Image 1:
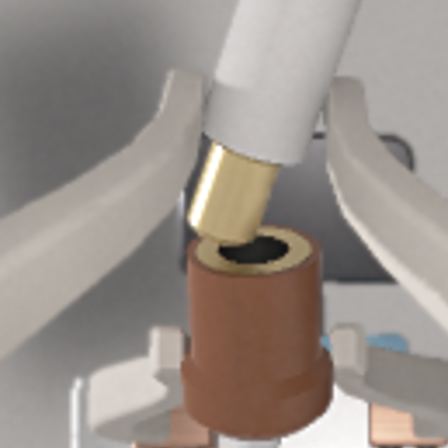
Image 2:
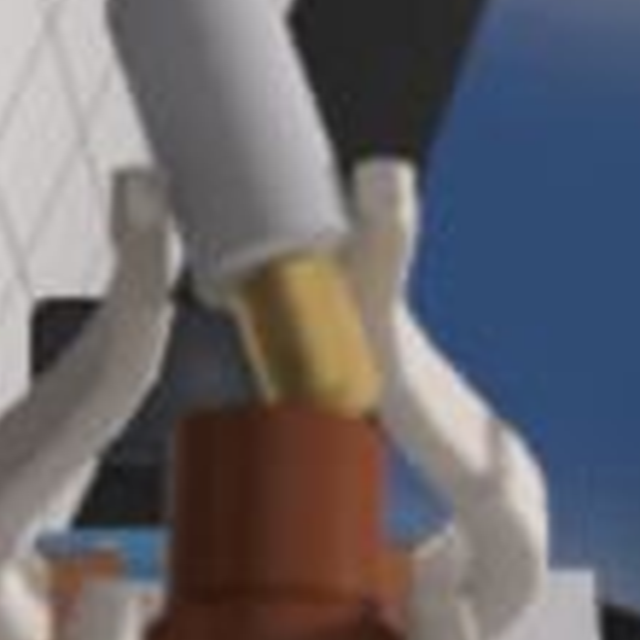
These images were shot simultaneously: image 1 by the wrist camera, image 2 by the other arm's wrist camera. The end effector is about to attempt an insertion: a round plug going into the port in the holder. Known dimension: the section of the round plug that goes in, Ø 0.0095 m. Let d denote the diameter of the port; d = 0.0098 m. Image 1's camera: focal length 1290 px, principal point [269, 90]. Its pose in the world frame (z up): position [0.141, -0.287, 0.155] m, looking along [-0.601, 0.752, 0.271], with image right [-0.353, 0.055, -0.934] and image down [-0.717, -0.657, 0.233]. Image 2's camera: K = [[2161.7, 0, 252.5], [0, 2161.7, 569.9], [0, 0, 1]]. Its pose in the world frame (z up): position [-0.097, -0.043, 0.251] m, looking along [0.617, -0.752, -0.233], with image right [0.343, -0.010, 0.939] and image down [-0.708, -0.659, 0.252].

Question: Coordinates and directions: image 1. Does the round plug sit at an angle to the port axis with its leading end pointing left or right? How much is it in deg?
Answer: left, 20°
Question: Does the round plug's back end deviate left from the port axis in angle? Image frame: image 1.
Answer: no
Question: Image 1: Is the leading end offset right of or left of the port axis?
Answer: left
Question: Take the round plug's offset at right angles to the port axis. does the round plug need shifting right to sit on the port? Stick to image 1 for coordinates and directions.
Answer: yes
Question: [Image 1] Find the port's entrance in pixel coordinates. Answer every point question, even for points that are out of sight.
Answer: [253, 249]
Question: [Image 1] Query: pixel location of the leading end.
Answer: [218, 235]
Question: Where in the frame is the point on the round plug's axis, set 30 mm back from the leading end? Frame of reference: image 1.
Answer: [291, 26]
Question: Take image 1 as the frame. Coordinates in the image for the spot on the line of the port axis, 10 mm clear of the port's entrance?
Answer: [251, 180]
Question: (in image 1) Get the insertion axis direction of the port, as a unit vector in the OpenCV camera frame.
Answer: [0.02, 0.96, 0.29]
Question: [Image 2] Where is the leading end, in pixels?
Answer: [333, 419]
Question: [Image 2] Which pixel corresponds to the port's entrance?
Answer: [277, 442]
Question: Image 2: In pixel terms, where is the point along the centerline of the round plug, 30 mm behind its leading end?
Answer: [223, 105]
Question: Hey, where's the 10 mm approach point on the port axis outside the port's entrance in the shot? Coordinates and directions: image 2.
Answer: [280, 330]
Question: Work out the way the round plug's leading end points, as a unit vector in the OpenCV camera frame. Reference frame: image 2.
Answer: [0.31, 0.92, -0.23]
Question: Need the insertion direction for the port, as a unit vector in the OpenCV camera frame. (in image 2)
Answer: [-0.03, 0.96, -0.29]
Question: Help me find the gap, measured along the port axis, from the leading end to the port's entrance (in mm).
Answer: 2.4 mm
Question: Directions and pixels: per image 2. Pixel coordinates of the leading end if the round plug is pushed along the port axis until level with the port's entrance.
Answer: [332, 446]
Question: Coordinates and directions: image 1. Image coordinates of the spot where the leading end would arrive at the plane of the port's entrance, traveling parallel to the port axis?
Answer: [219, 251]
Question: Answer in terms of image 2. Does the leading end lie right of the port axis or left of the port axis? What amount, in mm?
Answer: right, 4.6 mm
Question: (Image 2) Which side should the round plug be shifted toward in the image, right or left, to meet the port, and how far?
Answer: Left, 4.6 mm
